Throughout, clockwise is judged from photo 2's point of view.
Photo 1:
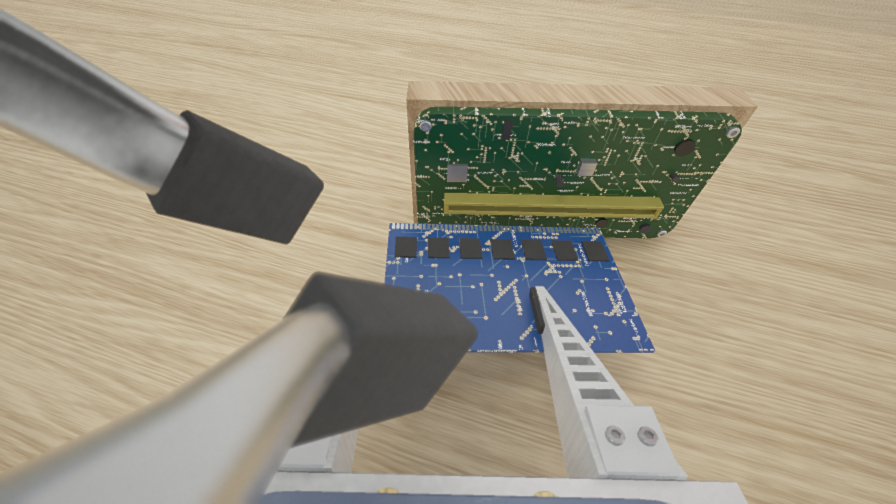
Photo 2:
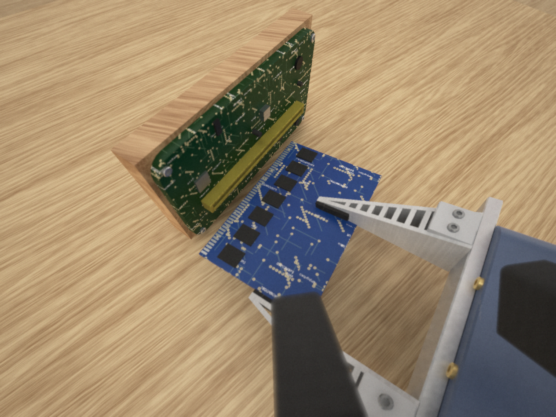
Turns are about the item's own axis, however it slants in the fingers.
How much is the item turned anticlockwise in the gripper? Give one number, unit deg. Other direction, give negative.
-3
